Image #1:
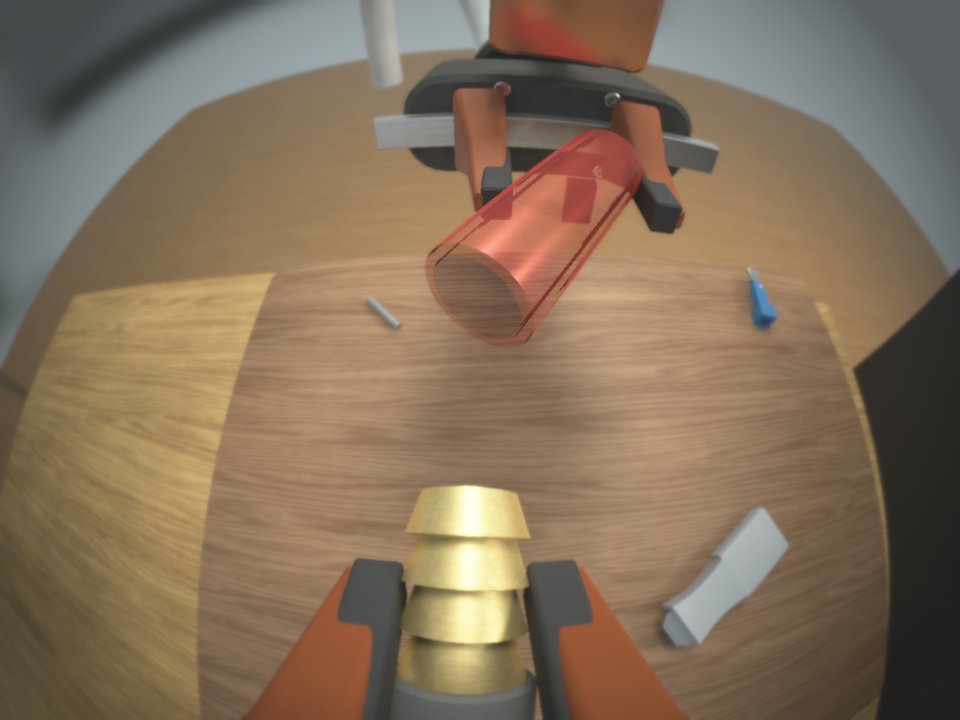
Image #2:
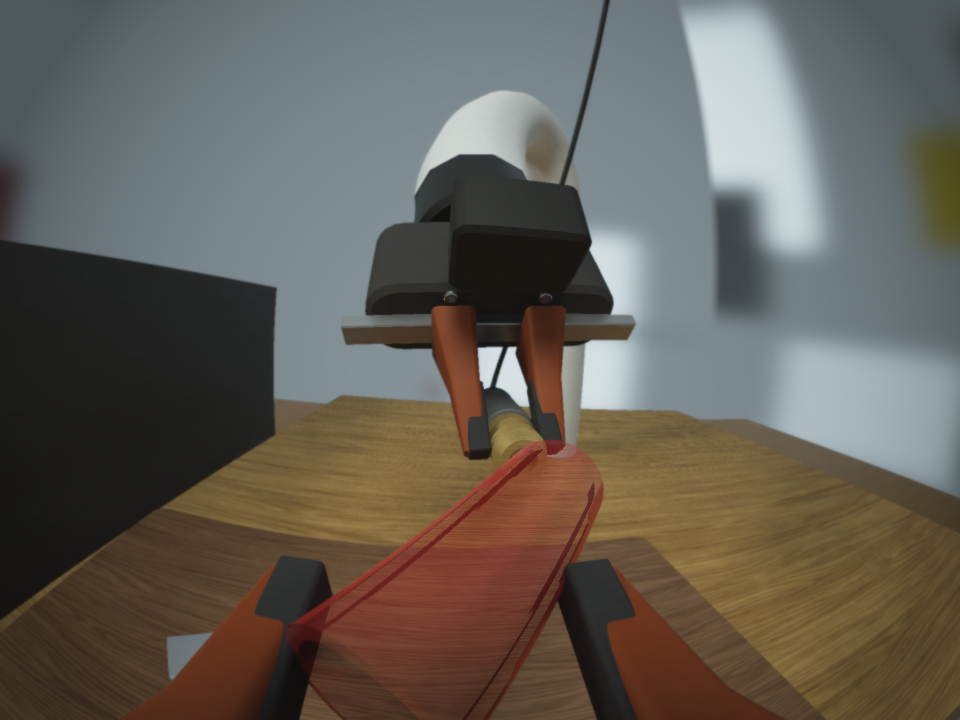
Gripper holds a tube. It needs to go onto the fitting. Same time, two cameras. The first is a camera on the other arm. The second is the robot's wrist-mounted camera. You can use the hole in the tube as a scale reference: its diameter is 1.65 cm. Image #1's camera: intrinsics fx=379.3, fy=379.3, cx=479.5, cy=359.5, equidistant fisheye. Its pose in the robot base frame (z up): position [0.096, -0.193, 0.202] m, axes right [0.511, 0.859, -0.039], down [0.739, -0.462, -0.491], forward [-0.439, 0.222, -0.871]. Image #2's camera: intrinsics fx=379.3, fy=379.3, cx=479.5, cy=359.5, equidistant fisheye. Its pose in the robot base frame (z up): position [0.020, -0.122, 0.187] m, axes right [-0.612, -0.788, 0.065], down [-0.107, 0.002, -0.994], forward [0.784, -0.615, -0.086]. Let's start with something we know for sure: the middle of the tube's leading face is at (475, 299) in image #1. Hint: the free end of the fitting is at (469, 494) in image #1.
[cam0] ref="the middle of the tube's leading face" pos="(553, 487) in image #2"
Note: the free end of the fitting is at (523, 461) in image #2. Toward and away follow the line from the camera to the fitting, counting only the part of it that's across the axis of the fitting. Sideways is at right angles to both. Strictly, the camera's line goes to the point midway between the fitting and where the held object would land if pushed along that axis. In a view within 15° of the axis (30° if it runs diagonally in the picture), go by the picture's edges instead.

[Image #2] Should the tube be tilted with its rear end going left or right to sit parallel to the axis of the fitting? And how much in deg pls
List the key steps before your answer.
Leading end at (553, 487)
50 mm back along its center line: (391, 677)
If it were straight, that would be at (690, 686)
The difference has a component of 256.6 px left
At about 10.76 px/mm, that's 256.6 / 10.76 = 23.8 mm
Its rear end leans asin(23.8 / 50) = 28° that way, so its leading end points right
So: Right, 28°
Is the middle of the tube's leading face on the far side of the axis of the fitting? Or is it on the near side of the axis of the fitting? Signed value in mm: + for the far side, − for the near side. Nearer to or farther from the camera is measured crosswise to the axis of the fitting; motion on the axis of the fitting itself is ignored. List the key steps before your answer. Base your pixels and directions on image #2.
Image #2: leading end at (553, 487), fitting at (523, 461)
Image #1: leading end at (475, 299), fitting at (469, 494)
Let g be the gap along the axis, d the offset away from image #2's camera, and s the offset to the right in image #2
s ≈ 2.8 mm
In image #2 it looks 7.5 mm out along the axis: 0.4 g + 0.92 d - 0.03 s = 7.5
In image #1 it looks 28.3 mm out along the axis: 0.99 g - 0.13 d + 0.08 s = 28.3
Solving: g = 27.9 mm, d = -3.9 mm
So: -3.9
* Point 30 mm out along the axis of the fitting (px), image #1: (478, 307)
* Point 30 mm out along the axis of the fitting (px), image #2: (552, 512)
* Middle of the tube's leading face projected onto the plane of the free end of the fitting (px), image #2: (525, 445)
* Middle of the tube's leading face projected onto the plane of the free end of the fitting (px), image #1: (465, 488)
